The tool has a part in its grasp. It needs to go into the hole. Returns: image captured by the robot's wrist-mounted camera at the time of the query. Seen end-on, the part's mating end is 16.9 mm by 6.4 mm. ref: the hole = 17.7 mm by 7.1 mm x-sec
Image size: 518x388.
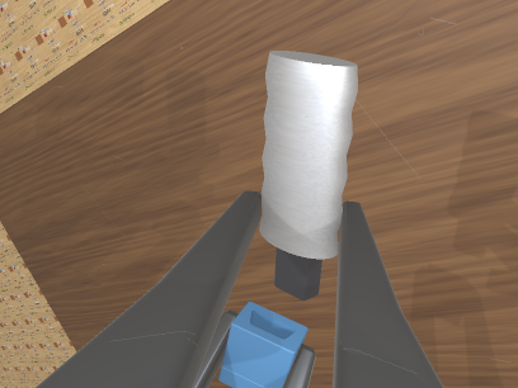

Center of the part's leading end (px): (294, 289)
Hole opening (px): (270, 325)
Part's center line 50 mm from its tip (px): (304, 152)
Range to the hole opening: 16.7 cm
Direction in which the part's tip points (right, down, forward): [-0.10, 0.91, 0.40]

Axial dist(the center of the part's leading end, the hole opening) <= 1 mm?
No
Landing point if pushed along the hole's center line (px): (282, 326)
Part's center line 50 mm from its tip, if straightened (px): (333, 159)

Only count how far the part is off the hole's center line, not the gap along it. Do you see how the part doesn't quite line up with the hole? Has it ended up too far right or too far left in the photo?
It's ended up too far right.

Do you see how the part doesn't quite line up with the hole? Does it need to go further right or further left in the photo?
It needs to go further left.

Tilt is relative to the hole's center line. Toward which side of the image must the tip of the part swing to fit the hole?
Left

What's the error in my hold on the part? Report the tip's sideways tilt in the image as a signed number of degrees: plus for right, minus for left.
10.1°

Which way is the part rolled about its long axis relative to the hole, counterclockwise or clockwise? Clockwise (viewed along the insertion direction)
Clockwise

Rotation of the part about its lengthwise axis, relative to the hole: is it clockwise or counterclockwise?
Clockwise
